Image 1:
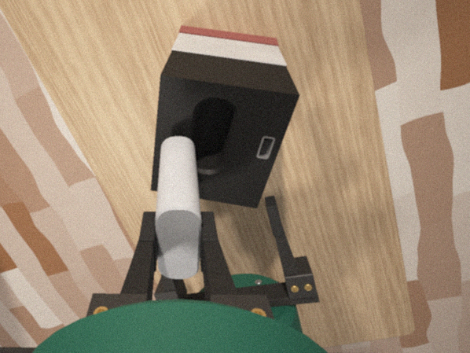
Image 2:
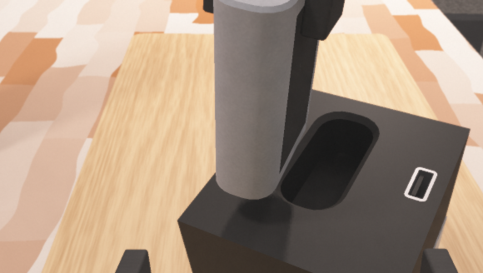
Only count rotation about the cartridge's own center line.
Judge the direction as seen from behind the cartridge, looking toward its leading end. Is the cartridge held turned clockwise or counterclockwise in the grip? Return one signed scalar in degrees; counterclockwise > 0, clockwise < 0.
0

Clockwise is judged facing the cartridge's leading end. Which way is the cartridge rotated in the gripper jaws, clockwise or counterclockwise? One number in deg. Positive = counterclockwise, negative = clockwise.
0

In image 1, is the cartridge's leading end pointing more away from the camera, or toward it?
away
